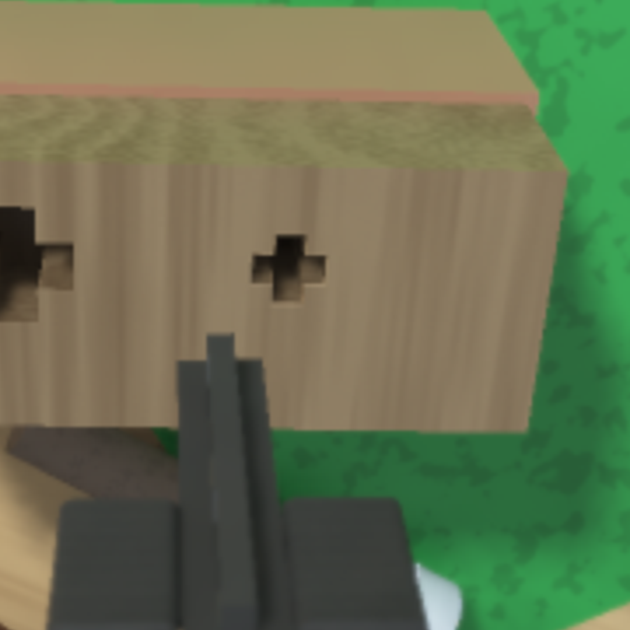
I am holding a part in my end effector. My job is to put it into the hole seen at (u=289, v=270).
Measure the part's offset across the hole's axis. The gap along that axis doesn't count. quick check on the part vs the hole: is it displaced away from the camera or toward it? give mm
toward the camera, 11.5 mm
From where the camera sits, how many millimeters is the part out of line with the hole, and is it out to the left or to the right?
7.9 mm, to the left
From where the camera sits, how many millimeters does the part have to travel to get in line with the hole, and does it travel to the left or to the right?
7.9 mm, to the right
